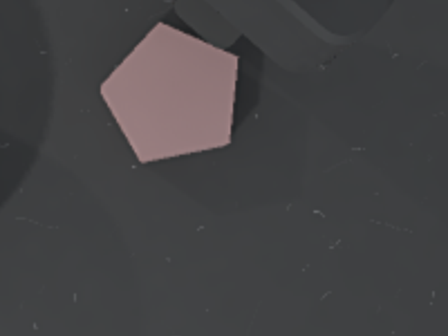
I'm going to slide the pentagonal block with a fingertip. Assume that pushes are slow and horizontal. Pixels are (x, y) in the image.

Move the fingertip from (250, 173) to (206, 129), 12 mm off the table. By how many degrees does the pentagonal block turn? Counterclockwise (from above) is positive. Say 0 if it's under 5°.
0
